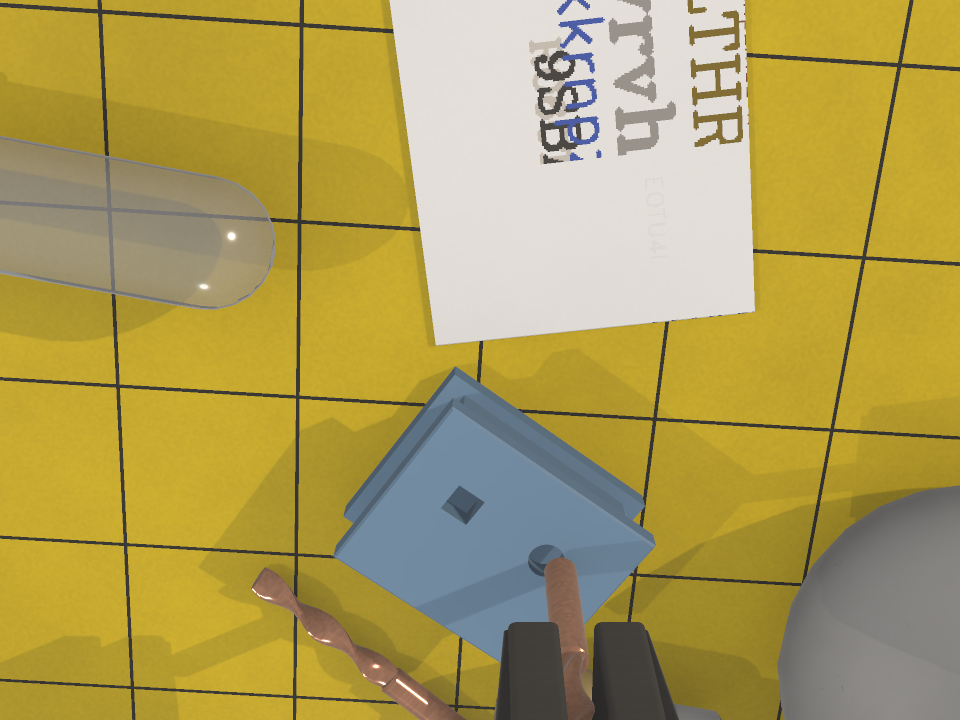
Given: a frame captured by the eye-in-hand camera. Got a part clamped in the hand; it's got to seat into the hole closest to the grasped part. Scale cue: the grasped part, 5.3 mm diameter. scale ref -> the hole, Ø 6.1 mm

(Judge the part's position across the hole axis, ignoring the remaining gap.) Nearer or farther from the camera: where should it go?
nearer
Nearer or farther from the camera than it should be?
farther
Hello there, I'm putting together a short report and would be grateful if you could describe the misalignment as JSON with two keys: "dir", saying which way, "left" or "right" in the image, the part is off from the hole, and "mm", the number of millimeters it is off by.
{"dir": "right", "mm": 2.1}
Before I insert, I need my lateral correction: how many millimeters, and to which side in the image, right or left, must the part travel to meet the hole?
2.1 mm, left
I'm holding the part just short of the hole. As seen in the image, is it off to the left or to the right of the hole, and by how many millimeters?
To the right, 2.1 mm
